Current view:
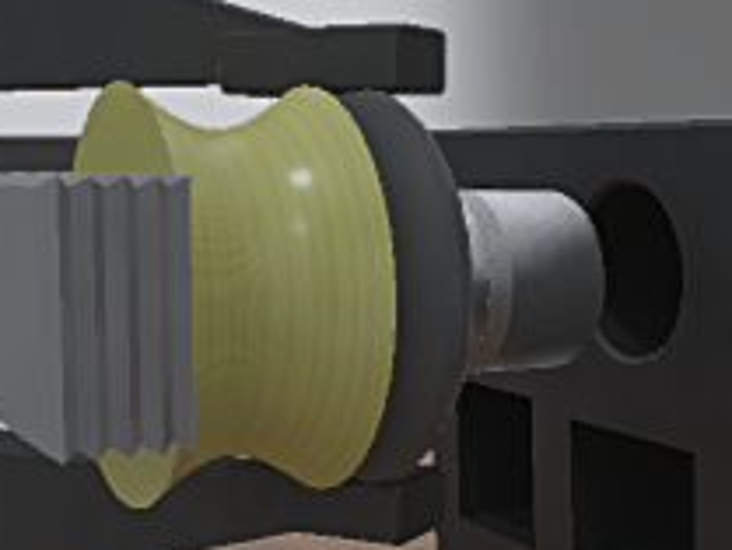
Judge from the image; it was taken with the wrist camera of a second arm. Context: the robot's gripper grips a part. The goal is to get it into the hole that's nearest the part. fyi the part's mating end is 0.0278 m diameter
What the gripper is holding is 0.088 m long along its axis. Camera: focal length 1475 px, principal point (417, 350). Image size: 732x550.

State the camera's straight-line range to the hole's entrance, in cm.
24.3 cm
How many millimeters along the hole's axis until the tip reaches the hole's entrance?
13 mm
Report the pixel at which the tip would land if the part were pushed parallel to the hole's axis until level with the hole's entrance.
(624, 272)
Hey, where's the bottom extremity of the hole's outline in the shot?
(632, 358)
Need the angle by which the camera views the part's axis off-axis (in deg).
56.8
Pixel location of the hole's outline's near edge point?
(678, 266)
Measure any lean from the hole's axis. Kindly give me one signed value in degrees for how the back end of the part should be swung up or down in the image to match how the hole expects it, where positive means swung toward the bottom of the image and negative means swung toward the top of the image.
+2.5°
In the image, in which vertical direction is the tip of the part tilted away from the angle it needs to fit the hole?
Down
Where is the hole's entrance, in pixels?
(625, 271)
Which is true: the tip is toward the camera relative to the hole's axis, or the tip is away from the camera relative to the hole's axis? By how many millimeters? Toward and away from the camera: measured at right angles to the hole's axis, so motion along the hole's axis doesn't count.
0 mm
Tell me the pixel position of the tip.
(556, 278)
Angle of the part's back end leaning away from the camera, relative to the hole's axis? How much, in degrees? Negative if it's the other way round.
-0.9
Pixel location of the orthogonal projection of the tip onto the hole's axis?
(556, 278)
